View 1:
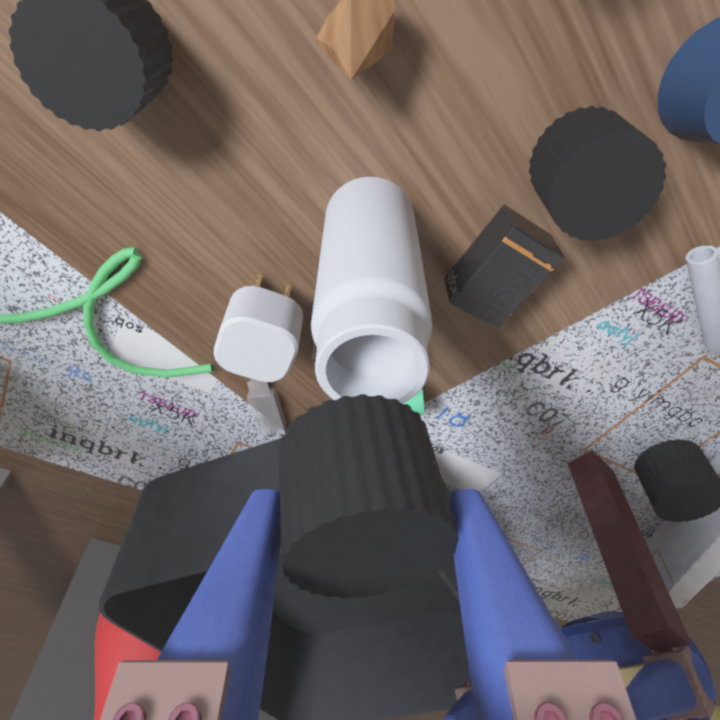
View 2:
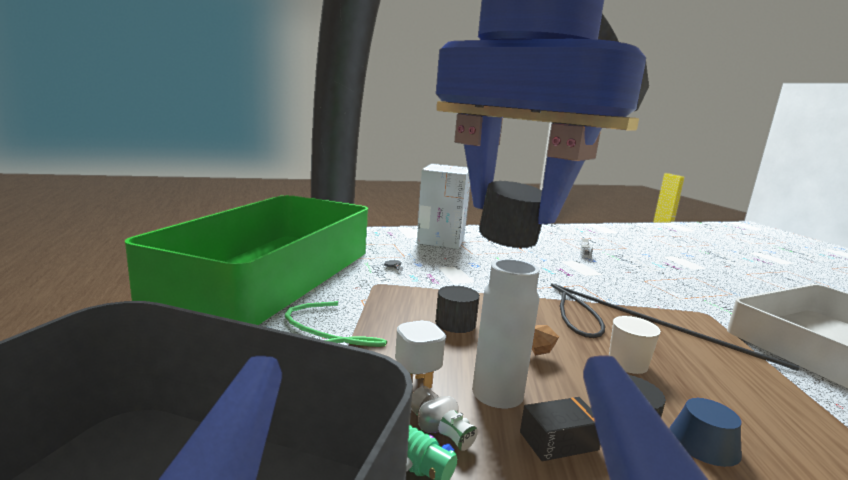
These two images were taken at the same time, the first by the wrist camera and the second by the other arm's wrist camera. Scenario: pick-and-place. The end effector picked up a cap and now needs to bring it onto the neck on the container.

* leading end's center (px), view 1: [354, 446]
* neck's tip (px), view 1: [372, 372]
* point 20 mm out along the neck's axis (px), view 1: [373, 428]
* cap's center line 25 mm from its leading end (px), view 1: [369, 541]
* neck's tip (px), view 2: [515, 266]
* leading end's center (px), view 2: [507, 235]
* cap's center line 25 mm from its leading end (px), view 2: [517, 196]
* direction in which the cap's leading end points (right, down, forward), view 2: [-0.15, 0.90, 0.41]
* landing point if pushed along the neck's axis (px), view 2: [503, 266]
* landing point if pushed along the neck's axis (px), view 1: [355, 390]

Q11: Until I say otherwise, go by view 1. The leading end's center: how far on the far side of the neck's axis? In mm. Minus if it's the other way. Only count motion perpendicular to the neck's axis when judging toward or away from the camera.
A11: 6.5

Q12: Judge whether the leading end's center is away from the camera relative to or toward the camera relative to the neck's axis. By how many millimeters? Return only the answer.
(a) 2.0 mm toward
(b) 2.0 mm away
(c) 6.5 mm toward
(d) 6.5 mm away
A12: d

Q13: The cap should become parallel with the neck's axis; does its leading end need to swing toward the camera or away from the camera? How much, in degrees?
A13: away, 3°

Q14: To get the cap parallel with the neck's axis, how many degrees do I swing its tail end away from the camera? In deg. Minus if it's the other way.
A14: -3

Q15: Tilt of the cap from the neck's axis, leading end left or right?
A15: left

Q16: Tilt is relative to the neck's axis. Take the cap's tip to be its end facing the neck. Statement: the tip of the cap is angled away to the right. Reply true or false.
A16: false

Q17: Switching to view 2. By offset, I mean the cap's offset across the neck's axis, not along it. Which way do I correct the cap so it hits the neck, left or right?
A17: right
